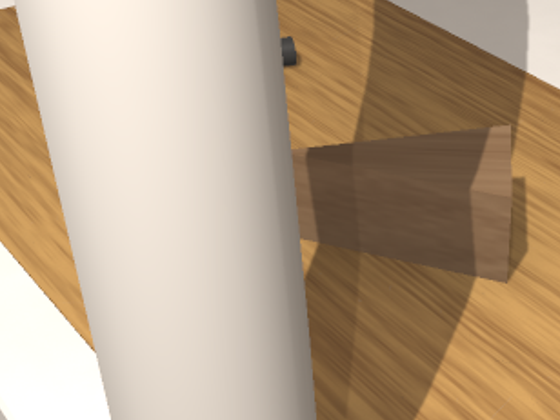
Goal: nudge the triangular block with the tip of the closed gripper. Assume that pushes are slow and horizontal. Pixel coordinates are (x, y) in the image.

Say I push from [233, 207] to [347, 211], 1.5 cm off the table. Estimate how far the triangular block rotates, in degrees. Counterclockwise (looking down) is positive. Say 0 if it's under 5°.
0
